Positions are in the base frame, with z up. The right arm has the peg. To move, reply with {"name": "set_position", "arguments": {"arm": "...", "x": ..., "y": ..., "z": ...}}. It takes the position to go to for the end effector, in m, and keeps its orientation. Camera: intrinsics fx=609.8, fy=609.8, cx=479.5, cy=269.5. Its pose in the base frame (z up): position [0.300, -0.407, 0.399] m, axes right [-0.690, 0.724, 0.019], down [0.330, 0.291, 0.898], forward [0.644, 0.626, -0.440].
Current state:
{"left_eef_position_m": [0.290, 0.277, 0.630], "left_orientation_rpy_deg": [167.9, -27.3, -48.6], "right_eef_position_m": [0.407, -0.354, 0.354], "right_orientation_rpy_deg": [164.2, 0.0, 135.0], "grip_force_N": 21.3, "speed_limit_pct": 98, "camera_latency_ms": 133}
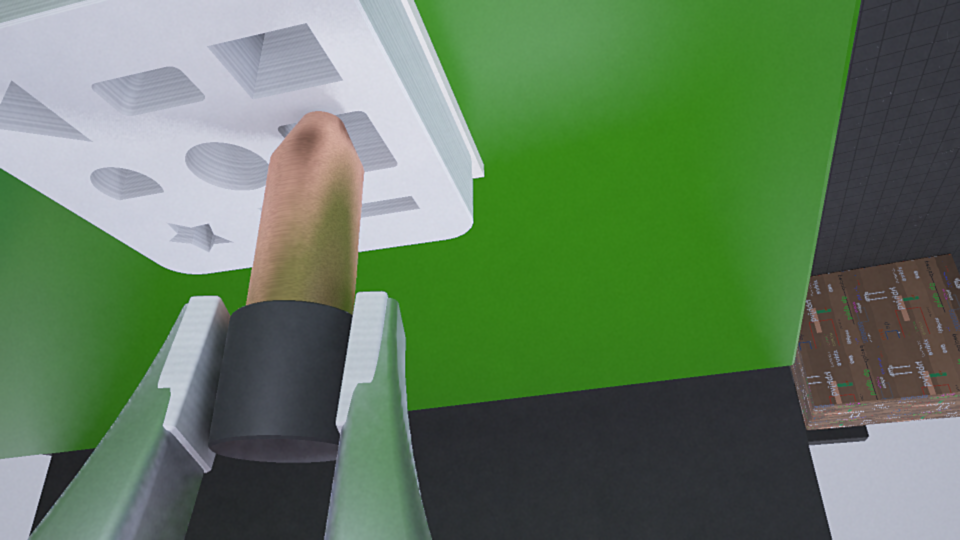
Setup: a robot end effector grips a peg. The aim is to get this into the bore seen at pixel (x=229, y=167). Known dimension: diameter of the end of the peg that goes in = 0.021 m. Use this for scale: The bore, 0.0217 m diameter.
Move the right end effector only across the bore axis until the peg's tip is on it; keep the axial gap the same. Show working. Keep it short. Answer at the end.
Now at [0.407, -0.354, 0.354]
Move by [0.033, -0.008, 0.000]
x: 0.407 + 0.033 = 0.440
y: -0.354 - 0.008 = -0.362
z: 0.354 + 0.000 = 0.354
Final answer: {"name": "set_position", "arguments": {"arm": "right", "x": 0.440, "y": -0.362, "z": 0.354}}
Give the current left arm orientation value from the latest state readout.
[167.9, -27.3, -48.6]
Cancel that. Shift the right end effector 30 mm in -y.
{"name": "set_position", "arguments": {"arm": "right", "x": 0.407, "y": -0.384, "z": 0.354}}
